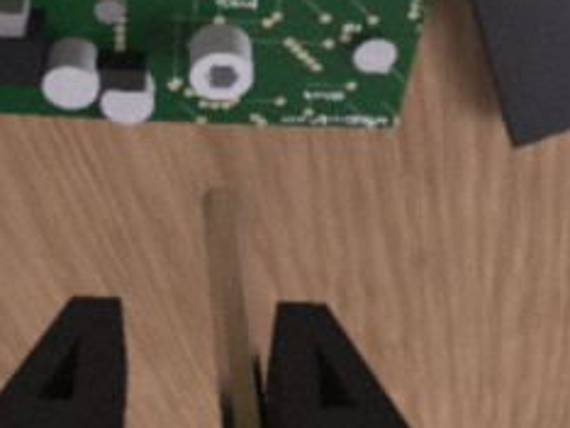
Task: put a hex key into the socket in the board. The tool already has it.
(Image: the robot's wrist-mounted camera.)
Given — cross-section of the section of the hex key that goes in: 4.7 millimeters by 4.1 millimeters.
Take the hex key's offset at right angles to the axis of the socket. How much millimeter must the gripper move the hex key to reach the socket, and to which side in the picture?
0.8 mm to the right
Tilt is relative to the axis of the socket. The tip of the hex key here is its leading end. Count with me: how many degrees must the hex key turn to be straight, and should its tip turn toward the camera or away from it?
2 degrees, toward the camera.
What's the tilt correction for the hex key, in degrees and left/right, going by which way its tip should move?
3° right
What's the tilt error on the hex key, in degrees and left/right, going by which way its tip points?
3° left
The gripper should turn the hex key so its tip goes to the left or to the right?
So the tip goes to the right.
